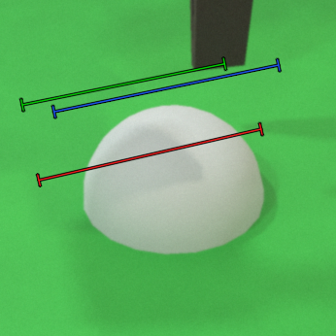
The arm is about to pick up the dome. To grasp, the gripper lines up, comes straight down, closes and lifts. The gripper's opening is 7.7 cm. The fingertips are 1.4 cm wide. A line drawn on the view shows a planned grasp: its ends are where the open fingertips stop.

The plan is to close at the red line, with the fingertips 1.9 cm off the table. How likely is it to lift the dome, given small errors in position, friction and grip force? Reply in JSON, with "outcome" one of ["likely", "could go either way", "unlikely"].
{"outcome": "unlikely"}
